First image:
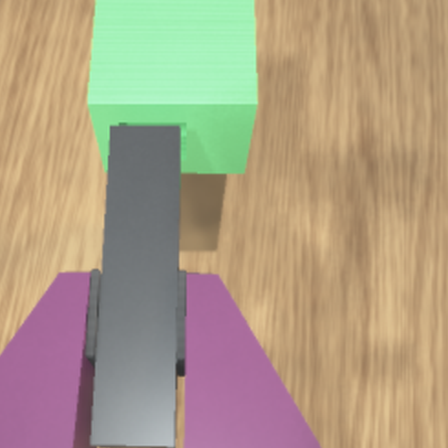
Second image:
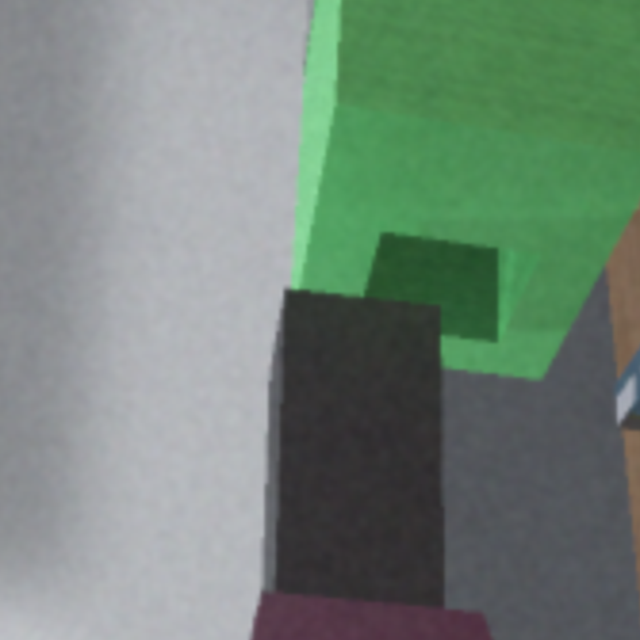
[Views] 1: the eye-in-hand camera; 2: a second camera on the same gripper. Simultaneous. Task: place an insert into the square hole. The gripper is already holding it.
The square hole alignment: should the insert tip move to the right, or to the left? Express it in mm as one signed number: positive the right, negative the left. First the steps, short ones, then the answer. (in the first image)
Leading end at [147, 144], square hole at [154, 141]
Gap along the axis ≈ 5.9 mm
Pushed straight in, it lands at [148, 118]
Its miss has a component of 6.5 px to the left
Scale that way ≈ 4.82 px/mm
Offset = 6.5 / 4.82 = 1.3 mm
So: 1.3
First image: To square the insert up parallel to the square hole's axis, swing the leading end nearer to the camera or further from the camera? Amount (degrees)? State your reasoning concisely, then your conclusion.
Leading end at [147, 144]
50 mm back along its center line: [137, 399]
If it were straight, that would be at [137, 398]
The difference has a component of 1.1 px further from the camera
At about 0.86 px/mm, that's 1.1 / 0.86 = 1.3 mm
Its rear end leans asin(1.3 / 50) = 1° that way, so its leading end points nearer to the camera
So: further, 1°
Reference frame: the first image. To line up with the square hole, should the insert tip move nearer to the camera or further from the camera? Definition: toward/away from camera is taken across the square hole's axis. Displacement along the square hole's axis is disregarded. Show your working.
The first image: leading end at [147, 144], square hole at [154, 141]
The second image: leading end at [351, 340], square hole at [443, 290]
Let g be the gap along the axis, d the offset away from the first image's camera, and s the offset to the right in the first image
s ≈ -1.3 mm
In the first image it looks 0.5 mm out along the axis: 0.83 g + 0.55 d = 0.5
In the second image it looks -8.0 mm across the axis (right is positive): 0.96 d + 0.29 s = -8.0
Solving: g = 5.9 mm, d = -7.9 mm
So: further
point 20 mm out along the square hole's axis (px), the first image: [151, 226]
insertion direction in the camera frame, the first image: [0.02, -0.94, 0.33]
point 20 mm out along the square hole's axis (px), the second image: [440, 489]
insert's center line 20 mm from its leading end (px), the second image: [348, 547]
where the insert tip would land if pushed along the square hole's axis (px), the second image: [354, 283]
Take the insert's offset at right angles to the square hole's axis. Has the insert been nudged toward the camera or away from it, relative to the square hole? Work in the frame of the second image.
Toward it
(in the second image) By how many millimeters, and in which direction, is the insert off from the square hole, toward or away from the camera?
0.7 mm toward the camera
